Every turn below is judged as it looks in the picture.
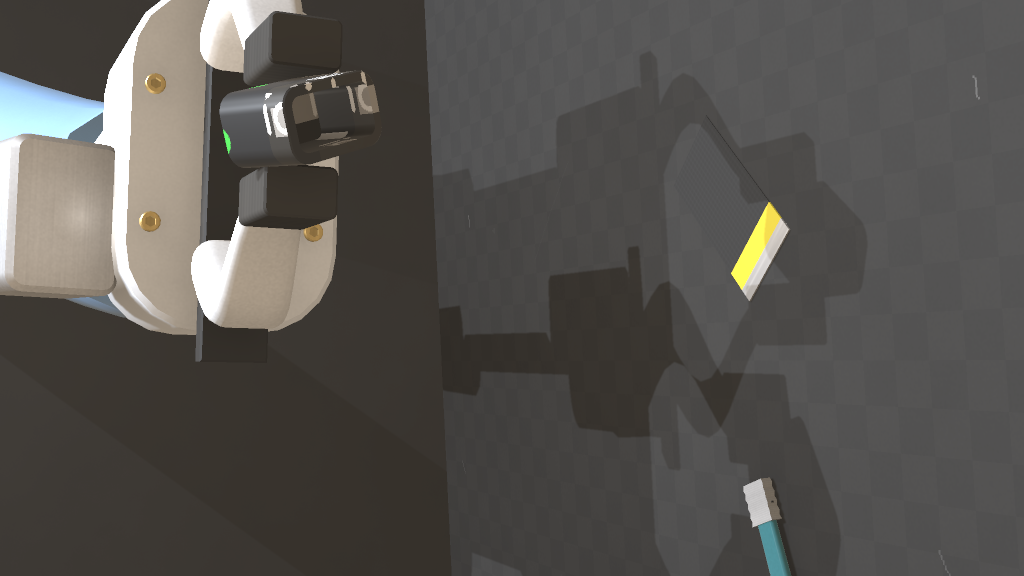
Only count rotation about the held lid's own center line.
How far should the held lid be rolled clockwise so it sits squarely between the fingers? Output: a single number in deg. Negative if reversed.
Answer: 21

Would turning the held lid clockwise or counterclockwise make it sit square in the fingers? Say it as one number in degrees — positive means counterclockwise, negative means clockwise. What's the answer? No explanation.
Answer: -21
